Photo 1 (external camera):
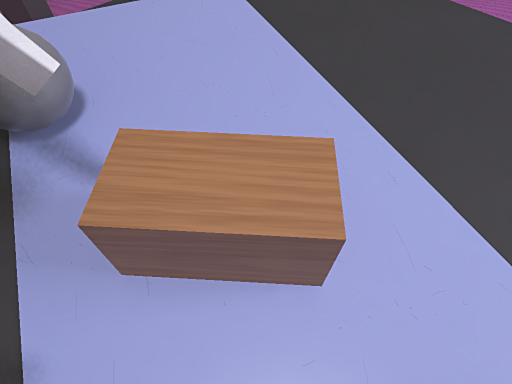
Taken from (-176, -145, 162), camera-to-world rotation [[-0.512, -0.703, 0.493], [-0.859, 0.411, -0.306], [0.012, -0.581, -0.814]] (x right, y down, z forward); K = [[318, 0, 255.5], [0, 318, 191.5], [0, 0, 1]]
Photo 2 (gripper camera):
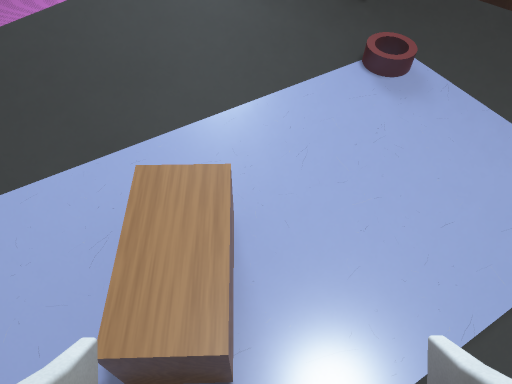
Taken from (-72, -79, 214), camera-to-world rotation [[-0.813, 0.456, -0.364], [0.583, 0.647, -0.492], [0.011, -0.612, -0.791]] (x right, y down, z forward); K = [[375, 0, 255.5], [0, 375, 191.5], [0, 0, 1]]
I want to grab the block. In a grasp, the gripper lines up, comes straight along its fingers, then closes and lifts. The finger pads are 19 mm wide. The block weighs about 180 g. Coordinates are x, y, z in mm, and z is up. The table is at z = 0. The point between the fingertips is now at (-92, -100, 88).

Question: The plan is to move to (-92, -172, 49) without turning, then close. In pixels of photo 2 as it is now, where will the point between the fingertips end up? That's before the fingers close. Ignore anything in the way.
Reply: (174, 255)

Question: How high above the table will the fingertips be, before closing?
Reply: 49 mm

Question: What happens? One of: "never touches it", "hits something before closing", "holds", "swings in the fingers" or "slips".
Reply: holds

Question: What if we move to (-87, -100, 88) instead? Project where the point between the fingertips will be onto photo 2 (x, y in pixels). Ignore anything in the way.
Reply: (250, 376)

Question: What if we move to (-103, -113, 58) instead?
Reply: (265, 337)

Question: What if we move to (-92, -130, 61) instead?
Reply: (217, 316)
